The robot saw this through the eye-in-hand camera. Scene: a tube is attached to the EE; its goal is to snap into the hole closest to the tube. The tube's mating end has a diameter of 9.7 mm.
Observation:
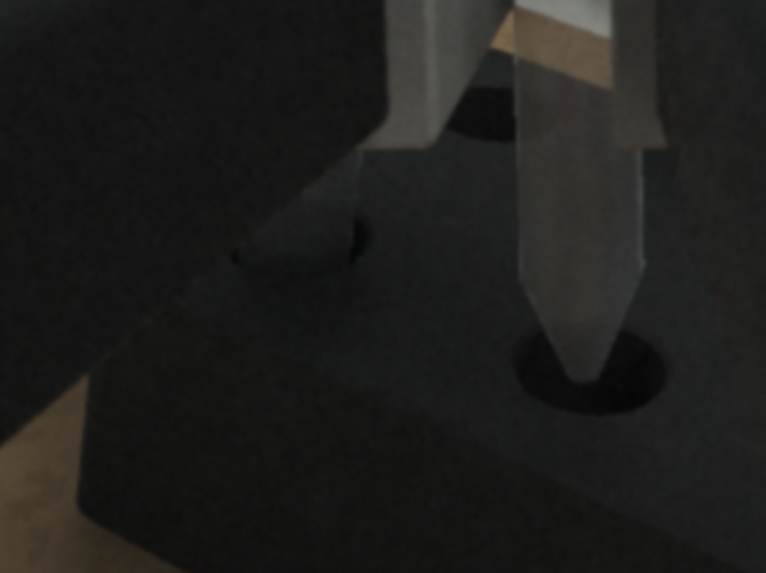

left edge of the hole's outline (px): [515, 354]
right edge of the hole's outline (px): [667, 371]
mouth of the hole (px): [591, 362]

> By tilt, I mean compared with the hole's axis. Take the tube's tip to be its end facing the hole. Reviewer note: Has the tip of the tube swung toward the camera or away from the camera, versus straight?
The tip has swung 4° toward the camera.

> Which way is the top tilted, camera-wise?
Away from the camera.

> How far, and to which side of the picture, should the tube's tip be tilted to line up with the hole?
9° to the left

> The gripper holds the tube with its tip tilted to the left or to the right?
The tip is tilted to the right.
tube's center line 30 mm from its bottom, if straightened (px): [638, 25]
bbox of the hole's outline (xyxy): [514, 317, 666, 411]
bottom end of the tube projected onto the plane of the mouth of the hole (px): [577, 413]
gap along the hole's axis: 3.5 mm

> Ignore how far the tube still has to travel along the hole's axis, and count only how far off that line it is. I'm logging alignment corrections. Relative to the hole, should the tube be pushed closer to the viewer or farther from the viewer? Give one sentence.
It should be pushed farther from the viewer.

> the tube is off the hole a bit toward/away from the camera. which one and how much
toward, 6.8 mm
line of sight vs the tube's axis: 60°
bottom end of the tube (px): [583, 374]
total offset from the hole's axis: 6.8 mm
